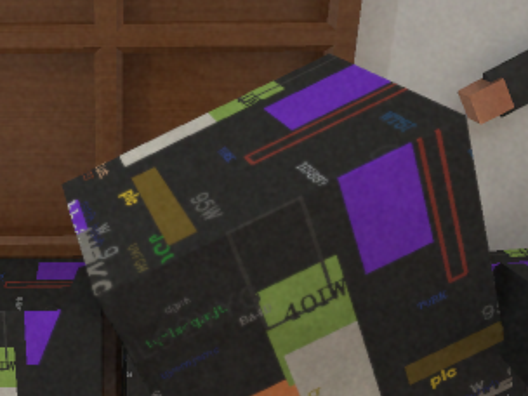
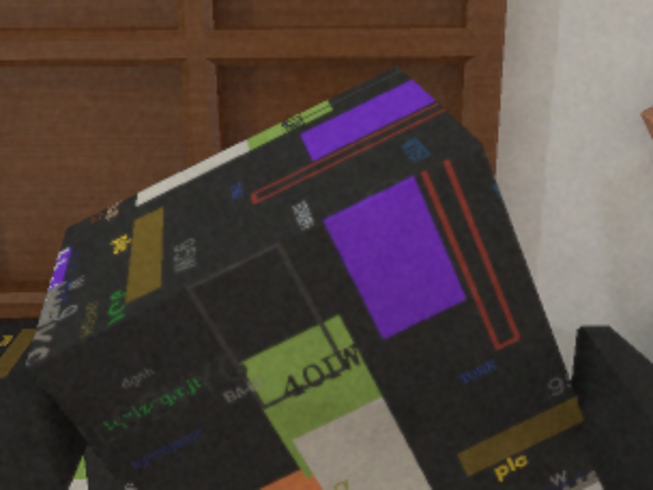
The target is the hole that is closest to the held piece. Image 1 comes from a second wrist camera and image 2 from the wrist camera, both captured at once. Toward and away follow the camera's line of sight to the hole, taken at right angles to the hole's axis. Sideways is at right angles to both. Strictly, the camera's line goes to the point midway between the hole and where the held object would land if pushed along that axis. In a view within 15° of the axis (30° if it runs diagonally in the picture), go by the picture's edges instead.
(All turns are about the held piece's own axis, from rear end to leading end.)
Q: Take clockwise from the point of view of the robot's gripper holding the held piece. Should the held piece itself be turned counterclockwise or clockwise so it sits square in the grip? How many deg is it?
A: 24° clockwise
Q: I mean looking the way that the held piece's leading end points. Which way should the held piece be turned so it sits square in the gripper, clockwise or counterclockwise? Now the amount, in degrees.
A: 24° clockwise
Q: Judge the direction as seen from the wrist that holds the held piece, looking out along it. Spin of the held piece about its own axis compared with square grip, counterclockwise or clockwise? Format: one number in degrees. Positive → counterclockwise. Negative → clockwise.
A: 24
